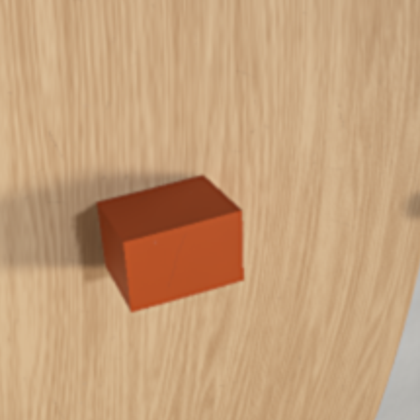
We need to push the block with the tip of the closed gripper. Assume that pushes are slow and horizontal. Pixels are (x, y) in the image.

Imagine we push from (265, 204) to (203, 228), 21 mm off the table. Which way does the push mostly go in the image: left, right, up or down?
left

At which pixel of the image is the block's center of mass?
(170, 240)

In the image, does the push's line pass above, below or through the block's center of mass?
Through it

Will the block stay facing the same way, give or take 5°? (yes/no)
yes
